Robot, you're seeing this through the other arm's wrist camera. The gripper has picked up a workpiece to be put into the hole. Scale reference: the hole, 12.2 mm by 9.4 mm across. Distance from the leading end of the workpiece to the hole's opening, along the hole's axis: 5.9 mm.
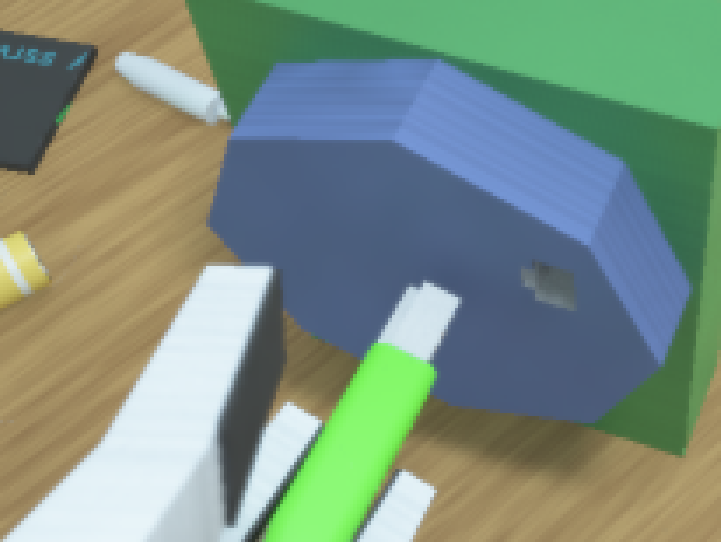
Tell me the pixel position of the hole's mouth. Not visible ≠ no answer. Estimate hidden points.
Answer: x=554, y=286
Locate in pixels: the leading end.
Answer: x=436, y=306
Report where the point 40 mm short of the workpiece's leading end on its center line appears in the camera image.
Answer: x=330, y=499
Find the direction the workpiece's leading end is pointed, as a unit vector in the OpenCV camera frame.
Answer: [0.33, -0.73, 0.59]
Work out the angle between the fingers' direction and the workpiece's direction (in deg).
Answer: 9°
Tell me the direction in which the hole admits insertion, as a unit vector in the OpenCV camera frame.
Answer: [0.34, -0.80, 0.50]
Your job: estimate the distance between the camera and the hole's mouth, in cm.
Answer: 22.5 cm
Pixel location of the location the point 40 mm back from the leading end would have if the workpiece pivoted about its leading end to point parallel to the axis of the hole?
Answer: x=333, y=512
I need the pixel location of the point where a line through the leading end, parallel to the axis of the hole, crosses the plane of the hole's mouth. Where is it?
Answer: x=450, y=279
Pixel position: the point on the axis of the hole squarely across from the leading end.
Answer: x=541, y=314
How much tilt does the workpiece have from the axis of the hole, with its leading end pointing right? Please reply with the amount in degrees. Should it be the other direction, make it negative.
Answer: +2
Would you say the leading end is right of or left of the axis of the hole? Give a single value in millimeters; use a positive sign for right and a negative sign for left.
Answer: -16.5
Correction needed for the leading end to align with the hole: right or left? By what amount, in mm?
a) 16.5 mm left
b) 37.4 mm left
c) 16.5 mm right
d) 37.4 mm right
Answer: c
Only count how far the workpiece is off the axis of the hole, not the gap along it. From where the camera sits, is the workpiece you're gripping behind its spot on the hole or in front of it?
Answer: Behind
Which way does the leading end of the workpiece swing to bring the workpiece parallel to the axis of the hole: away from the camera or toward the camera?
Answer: Toward
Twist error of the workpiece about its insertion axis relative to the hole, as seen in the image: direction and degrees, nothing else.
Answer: clockwise 17°
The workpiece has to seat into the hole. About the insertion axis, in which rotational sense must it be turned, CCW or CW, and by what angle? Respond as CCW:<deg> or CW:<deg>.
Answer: CCW:17
